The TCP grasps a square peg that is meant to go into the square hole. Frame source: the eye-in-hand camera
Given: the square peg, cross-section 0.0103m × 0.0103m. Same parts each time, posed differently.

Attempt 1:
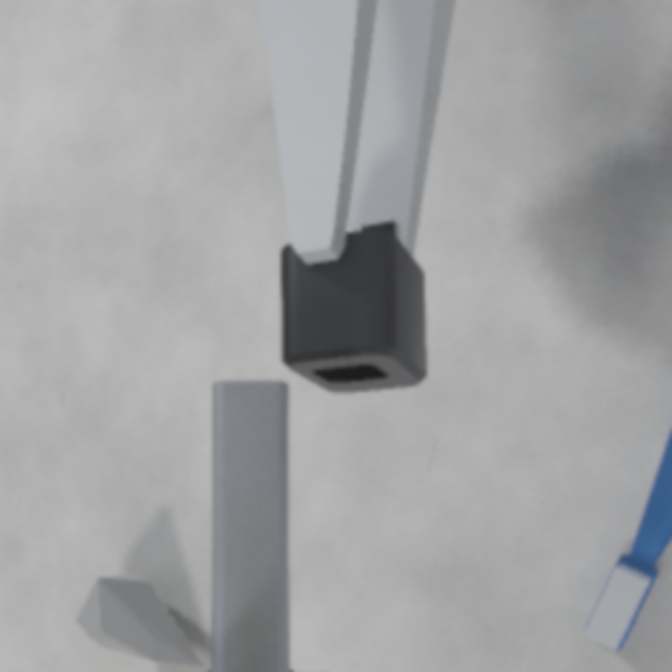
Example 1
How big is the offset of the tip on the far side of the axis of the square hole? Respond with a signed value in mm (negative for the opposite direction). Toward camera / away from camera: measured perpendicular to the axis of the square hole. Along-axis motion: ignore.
-20
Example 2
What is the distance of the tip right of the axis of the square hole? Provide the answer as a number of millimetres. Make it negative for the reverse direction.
-15
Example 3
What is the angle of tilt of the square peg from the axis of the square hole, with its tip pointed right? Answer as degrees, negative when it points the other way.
0
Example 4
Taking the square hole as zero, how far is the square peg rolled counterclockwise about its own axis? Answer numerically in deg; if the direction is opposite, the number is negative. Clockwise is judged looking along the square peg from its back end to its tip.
-25

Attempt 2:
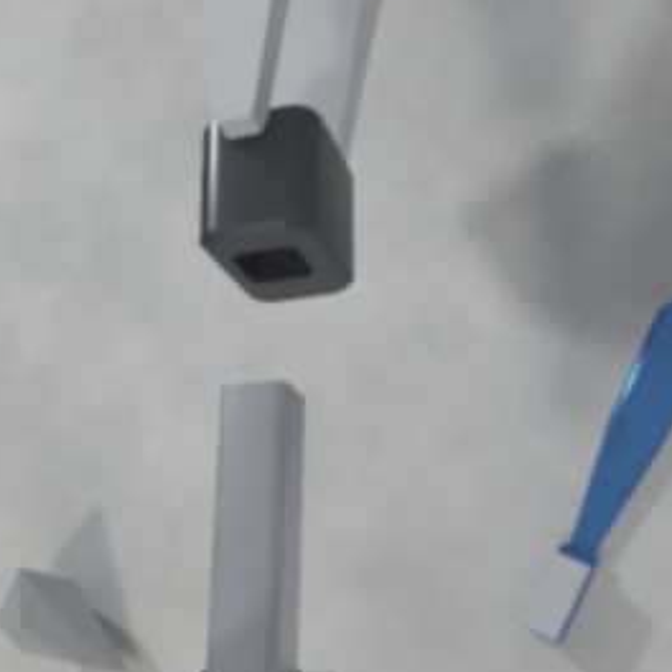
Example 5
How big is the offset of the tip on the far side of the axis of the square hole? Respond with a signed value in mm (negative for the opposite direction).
-4
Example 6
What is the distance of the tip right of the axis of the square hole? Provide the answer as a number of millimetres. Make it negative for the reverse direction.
-1
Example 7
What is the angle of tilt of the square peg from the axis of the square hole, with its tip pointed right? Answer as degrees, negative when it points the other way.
+1
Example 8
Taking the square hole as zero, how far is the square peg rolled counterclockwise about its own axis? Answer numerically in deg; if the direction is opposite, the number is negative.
0

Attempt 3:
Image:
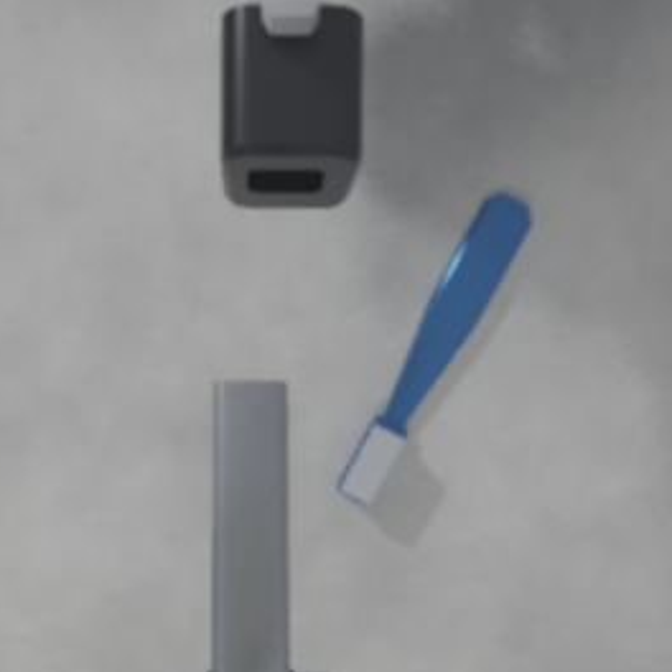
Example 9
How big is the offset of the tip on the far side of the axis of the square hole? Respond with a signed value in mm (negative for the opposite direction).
-1
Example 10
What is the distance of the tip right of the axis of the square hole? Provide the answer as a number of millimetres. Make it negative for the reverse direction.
-5
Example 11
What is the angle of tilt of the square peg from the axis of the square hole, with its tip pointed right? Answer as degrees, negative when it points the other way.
-1
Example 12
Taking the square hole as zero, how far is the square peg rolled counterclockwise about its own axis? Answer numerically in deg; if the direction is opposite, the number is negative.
0

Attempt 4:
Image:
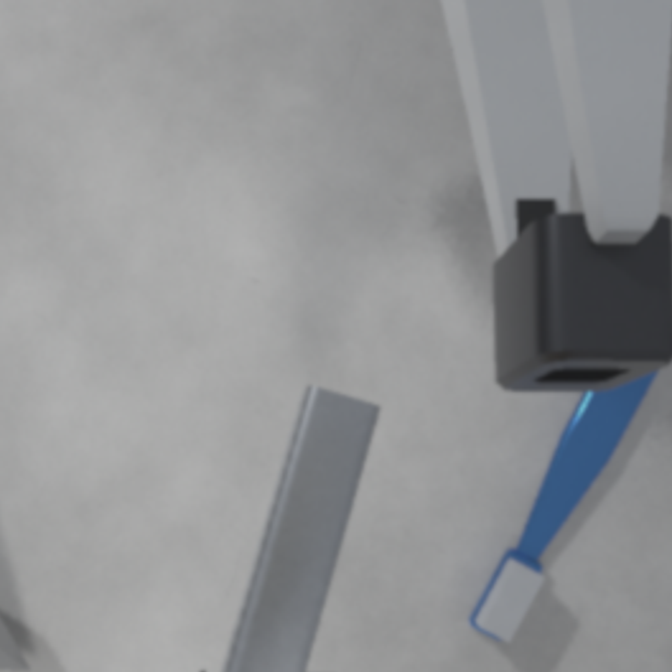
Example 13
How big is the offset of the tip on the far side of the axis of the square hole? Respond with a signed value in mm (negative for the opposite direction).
-10
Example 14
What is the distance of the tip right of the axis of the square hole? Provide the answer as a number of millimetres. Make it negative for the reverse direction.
-32
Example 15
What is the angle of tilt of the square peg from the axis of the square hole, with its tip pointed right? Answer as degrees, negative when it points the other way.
+16
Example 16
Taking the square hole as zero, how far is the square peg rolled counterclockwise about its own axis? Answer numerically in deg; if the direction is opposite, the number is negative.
-2

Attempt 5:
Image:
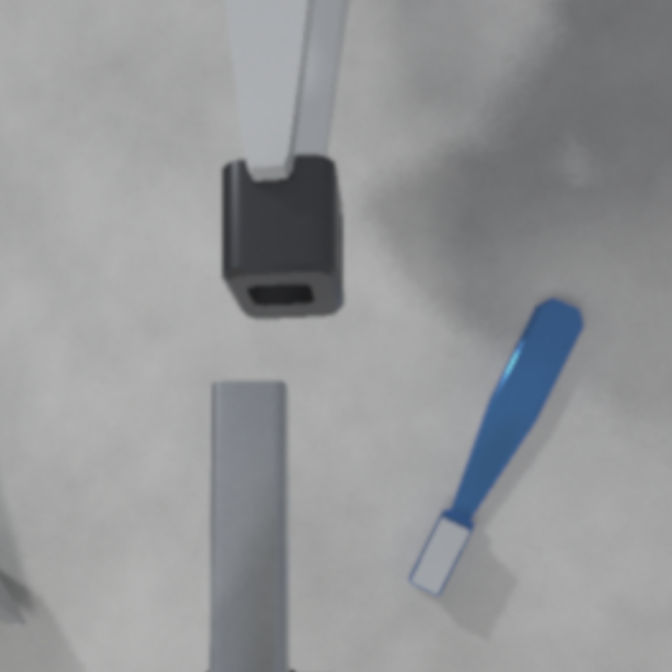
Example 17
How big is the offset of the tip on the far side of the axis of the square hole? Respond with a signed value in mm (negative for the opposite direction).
-24
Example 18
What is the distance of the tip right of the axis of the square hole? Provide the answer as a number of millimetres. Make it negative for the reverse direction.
-5
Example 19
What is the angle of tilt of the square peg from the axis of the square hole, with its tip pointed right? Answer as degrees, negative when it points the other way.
0
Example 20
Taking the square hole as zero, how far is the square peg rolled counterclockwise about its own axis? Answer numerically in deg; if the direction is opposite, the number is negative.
-4

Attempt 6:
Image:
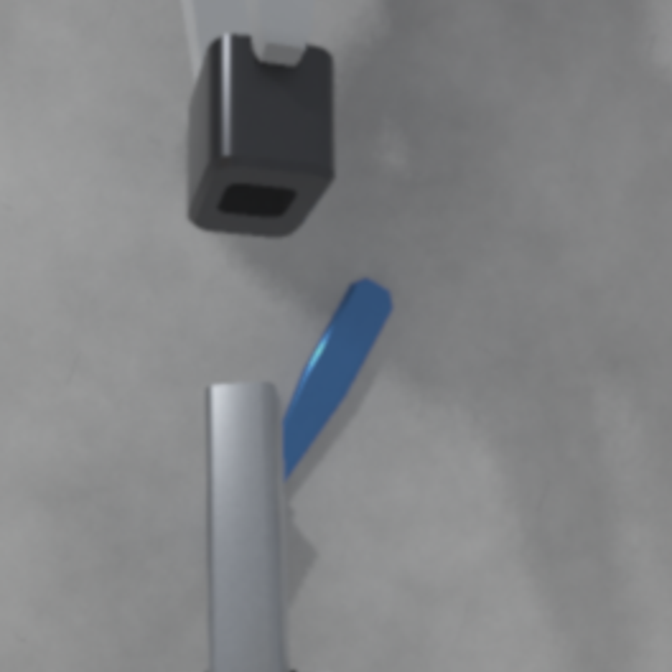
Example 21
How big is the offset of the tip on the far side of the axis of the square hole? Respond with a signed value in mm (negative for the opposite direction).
0
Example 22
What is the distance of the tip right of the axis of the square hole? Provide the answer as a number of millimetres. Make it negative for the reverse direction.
-2
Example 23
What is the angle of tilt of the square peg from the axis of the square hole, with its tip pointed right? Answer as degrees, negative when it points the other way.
-1
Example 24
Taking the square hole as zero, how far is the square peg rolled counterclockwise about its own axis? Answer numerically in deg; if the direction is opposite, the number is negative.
+22

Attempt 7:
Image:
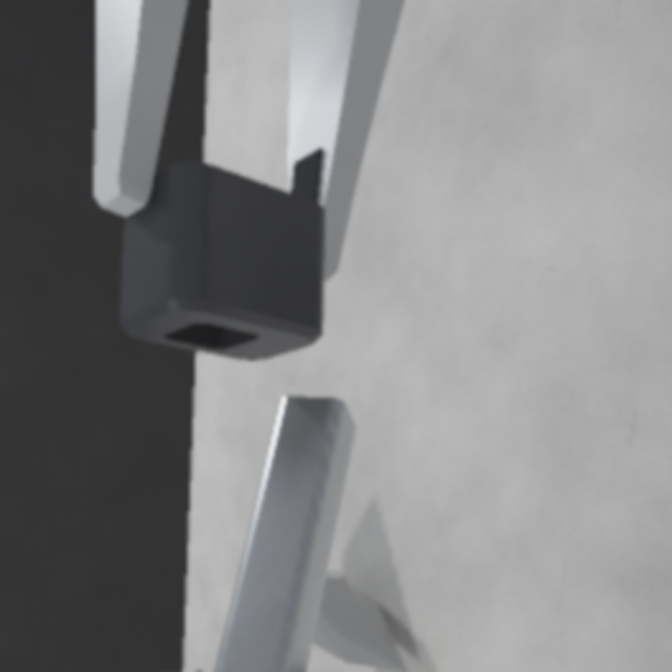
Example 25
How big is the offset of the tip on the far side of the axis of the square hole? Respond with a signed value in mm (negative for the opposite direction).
+14
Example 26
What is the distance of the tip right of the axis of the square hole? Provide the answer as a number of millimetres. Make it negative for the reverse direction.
+16
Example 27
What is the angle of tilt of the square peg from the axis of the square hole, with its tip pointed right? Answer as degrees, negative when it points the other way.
+11
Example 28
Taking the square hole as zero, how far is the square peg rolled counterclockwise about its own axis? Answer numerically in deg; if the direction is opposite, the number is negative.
-32

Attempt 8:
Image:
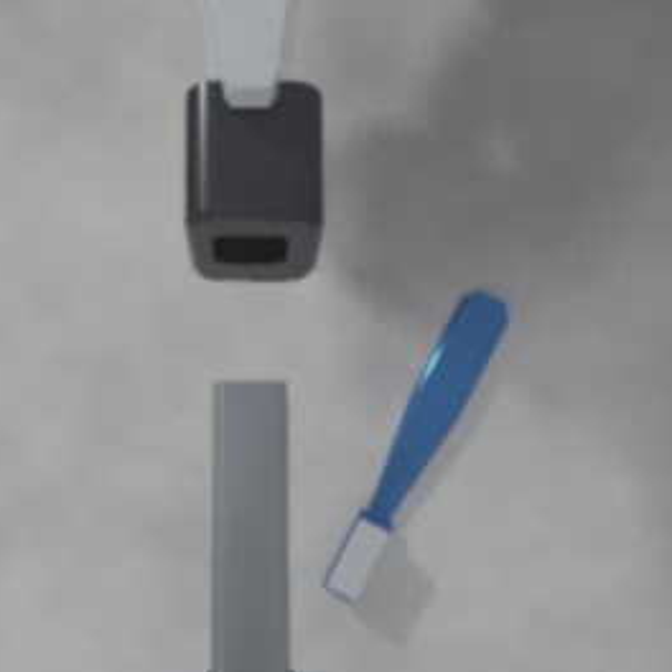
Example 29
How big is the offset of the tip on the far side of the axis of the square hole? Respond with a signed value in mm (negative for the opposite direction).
0
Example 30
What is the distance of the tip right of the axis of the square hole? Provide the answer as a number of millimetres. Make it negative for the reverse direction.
0
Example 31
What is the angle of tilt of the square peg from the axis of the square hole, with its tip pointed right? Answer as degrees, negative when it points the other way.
0
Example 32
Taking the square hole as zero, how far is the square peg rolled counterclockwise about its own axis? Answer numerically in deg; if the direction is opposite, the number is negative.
0
